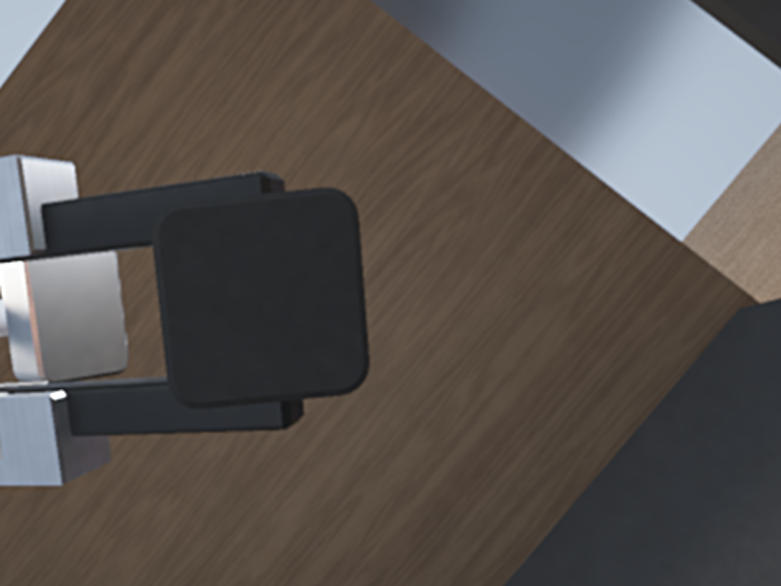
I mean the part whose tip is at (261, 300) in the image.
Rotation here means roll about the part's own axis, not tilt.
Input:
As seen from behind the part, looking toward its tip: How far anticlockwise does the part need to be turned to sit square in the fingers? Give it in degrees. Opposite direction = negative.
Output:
0
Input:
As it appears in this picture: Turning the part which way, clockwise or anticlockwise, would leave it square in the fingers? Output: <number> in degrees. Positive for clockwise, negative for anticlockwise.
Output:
0
